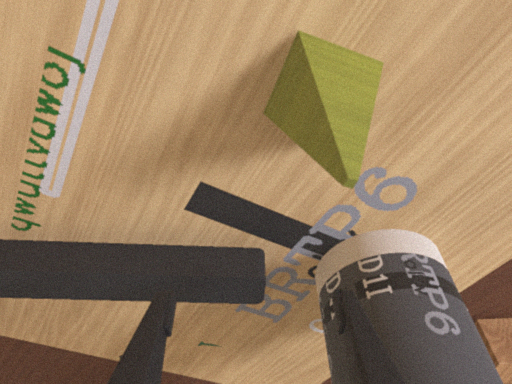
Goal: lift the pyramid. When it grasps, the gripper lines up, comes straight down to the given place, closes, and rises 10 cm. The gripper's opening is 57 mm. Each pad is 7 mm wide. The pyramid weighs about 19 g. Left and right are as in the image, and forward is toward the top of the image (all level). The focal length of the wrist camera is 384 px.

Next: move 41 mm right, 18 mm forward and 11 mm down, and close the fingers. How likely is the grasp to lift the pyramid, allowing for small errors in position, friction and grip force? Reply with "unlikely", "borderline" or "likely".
unlikely

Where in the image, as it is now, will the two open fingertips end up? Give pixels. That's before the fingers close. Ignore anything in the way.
[288, 237] and [448, 234]

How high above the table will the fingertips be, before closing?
38 mm

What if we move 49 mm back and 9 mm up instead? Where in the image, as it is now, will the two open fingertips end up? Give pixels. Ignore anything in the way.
[188, 380] and [321, 378]

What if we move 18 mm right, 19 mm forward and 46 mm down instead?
[227, 174] and [362, 173]

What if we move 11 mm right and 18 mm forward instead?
[201, 264] and [372, 262]

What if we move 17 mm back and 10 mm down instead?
[184, 299] and [323, 297]

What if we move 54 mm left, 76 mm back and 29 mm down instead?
[103, 332] and [207, 330]

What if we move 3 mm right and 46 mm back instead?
[197, 357] and [327, 355]
